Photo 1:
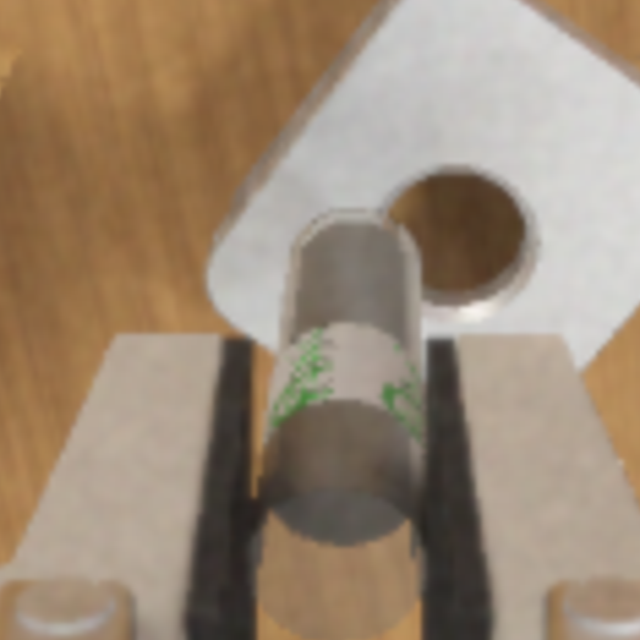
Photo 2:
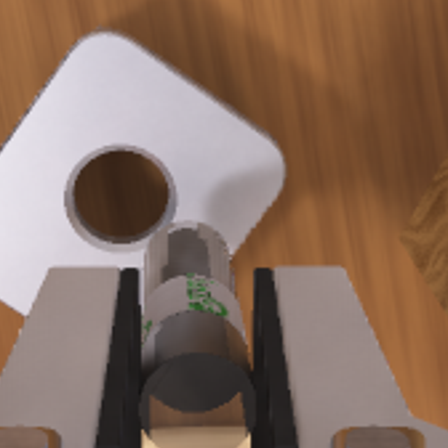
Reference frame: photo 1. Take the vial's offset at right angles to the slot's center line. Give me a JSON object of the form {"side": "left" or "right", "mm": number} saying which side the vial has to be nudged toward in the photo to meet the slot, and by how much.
{"side": "right", "mm": 9}

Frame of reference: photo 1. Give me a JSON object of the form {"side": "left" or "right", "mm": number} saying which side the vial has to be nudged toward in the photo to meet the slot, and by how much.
{"side": "right", "mm": 9}

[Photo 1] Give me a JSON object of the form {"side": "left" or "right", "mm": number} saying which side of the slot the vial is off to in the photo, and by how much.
{"side": "left", "mm": 9}

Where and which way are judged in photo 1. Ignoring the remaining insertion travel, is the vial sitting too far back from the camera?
No.

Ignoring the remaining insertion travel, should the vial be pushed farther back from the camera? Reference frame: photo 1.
Yes.
